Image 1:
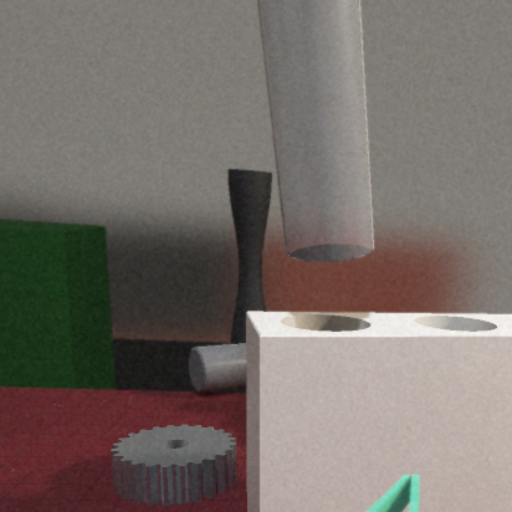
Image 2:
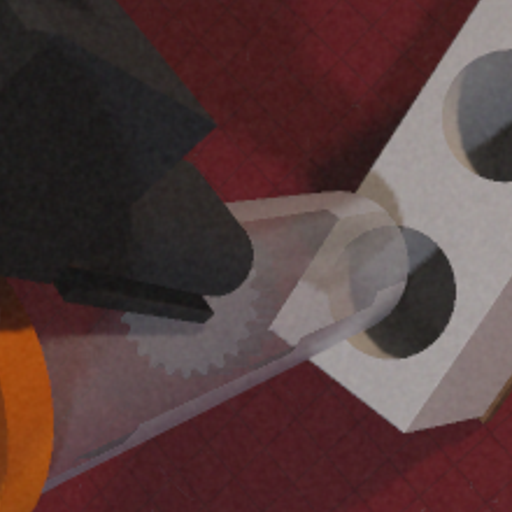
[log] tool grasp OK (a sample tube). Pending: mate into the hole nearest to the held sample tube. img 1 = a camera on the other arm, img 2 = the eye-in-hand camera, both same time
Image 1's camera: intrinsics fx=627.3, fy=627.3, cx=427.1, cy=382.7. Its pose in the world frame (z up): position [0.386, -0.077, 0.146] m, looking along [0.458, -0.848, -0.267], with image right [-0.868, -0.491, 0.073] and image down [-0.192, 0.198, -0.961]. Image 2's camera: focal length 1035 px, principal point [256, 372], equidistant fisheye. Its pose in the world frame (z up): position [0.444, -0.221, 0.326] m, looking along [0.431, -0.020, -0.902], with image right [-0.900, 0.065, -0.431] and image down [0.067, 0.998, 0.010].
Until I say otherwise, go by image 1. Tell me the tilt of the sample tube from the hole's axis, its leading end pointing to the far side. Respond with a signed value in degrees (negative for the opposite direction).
+9
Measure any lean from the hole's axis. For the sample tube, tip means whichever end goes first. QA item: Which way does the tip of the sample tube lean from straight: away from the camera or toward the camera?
The tip leans 9° away from the camera.
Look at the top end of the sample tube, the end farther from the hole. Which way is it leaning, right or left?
Left
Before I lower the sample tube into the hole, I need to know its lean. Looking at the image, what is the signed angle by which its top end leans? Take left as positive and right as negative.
7°
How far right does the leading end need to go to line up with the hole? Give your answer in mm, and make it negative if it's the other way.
-1
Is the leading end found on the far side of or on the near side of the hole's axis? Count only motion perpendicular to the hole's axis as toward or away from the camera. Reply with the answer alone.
Far side
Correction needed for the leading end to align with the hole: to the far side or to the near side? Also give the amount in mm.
6 mm to the near side
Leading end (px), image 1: [330, 252]
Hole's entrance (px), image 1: [326, 322]
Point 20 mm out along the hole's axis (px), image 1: [327, 261]
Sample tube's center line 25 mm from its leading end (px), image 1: [323, 173]
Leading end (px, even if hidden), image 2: [341, 262]
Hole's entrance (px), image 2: [390, 292]
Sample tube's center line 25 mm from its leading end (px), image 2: [294, 275]
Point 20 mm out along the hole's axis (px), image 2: [360, 286]
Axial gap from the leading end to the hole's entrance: 22 mm
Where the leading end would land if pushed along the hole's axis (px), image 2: [377, 271]
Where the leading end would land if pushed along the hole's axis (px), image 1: [328, 319]
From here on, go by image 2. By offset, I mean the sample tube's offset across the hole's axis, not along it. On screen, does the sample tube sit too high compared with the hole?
Yes
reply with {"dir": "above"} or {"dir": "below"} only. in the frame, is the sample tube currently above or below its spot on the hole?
{"dir": "above"}
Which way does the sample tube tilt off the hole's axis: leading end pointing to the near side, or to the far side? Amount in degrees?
3° to the far side
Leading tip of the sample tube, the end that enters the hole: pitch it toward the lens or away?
Toward the lens
